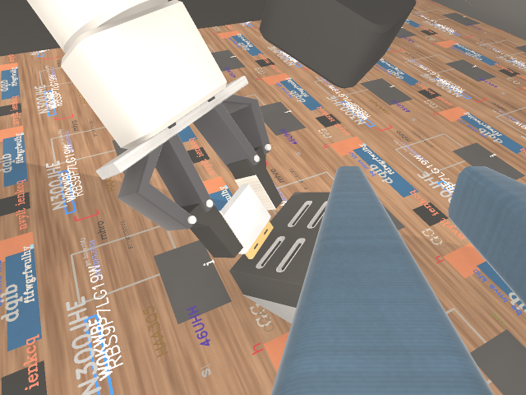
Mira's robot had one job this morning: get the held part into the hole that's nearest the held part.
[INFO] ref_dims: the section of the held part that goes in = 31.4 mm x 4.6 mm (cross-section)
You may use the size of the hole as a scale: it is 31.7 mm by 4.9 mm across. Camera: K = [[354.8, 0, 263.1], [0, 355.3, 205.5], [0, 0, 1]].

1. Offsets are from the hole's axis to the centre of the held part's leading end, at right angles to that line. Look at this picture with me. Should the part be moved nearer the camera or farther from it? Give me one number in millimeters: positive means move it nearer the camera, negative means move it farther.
+3.4 mm
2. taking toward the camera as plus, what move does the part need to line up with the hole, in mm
+3.4 mm
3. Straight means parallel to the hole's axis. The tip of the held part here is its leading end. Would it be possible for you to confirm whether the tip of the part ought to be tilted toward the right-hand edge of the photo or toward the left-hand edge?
It ought to be tilted toward the left-hand edge.
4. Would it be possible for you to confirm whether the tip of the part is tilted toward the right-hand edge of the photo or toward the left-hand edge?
It is tilted toward the right-hand edge.
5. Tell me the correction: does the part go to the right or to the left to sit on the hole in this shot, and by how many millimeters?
To the right, 3.1 millimeters
